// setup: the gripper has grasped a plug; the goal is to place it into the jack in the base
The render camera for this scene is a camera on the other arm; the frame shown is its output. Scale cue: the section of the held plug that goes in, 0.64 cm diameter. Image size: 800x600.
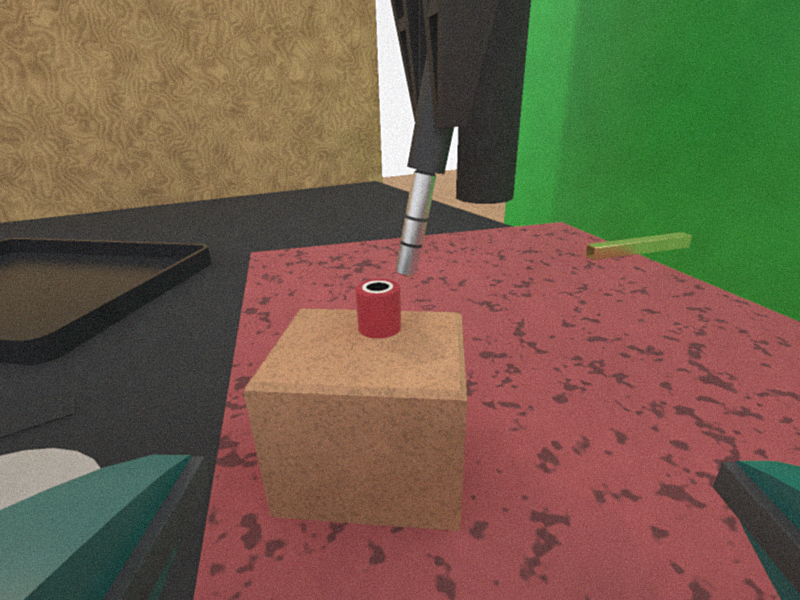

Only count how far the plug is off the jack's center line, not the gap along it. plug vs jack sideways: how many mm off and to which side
8.3 mm, right
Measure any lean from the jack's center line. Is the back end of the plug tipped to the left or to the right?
right
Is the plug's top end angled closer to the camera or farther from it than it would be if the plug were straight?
It's angled farther from the camera.
